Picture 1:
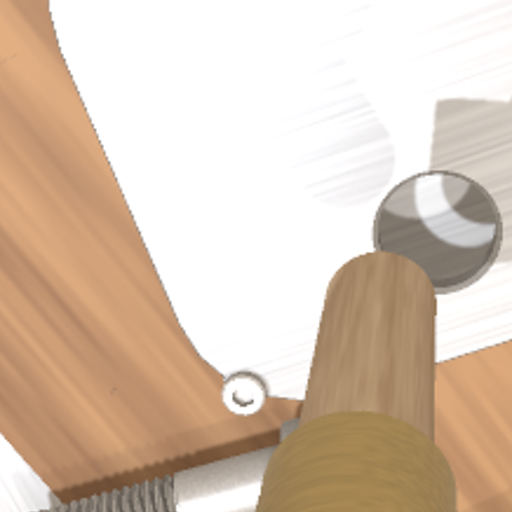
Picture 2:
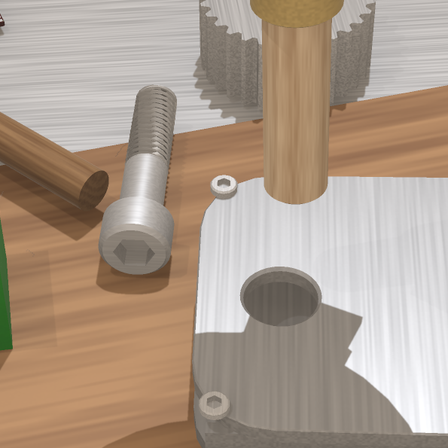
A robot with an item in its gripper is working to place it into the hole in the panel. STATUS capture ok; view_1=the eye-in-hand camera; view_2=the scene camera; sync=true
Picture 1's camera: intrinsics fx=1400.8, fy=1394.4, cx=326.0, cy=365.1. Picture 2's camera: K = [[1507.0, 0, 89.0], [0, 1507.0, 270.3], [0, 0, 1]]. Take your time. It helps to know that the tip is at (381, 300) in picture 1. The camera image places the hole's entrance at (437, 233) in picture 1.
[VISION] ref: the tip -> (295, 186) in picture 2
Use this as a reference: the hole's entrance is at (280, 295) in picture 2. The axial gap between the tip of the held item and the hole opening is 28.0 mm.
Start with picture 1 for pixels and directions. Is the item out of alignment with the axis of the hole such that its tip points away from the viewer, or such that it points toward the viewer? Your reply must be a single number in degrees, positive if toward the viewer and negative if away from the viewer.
+2
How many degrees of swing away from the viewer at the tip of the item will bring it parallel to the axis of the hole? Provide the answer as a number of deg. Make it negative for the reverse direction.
+2
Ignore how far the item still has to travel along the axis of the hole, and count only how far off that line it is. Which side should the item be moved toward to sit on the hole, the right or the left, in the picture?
right
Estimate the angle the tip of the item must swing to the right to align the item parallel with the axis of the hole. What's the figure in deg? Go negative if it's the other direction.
-2
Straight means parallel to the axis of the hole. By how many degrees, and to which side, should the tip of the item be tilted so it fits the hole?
2° to the left
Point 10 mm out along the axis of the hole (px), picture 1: (439, 255)
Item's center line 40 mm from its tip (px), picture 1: (364, 450)
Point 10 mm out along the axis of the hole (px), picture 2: (281, 266)
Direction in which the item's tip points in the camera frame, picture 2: [0.09, 0.72, 0.69]
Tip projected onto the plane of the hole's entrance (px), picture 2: (292, 272)
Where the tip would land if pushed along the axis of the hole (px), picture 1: (382, 233)
